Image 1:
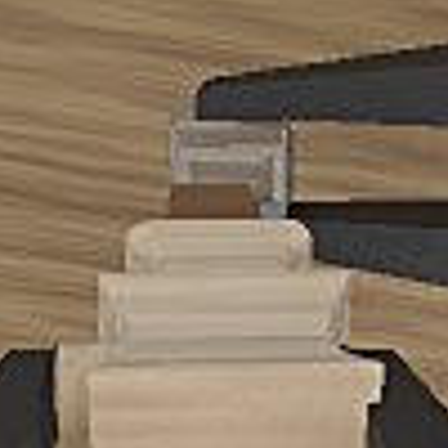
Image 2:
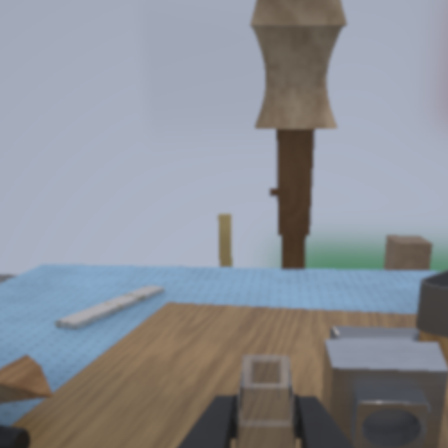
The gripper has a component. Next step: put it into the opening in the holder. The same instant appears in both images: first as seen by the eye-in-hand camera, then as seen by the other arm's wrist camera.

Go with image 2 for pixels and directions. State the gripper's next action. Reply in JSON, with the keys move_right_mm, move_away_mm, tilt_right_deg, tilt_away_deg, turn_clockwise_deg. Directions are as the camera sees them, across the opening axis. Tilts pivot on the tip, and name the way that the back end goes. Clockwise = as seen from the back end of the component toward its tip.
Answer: {"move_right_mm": -6.5, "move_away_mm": -3.9, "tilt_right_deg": 1, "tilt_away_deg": 2, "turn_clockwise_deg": -1}
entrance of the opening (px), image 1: [232, 183]
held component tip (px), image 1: [210, 201]
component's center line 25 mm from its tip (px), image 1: [216, 263]
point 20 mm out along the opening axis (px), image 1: [233, 222]
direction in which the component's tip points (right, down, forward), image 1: [-0.06, -0.41, 0.91]
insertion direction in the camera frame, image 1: [-0.02, -0.40, 0.92]
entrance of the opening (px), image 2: [266, 370]
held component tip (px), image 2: [292, 262]
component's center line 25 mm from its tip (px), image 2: [294, 156]
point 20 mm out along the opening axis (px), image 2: [266, 299]
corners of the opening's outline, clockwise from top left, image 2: [253, 359], [279, 359], [279, 382], [252, 382]
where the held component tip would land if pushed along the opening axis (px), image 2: [290, 364]
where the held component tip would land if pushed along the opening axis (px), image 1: [210, 147]

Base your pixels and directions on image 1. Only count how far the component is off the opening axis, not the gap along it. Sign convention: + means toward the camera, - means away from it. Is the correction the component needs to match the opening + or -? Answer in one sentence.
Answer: The correction is -.

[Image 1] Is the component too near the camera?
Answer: Yes
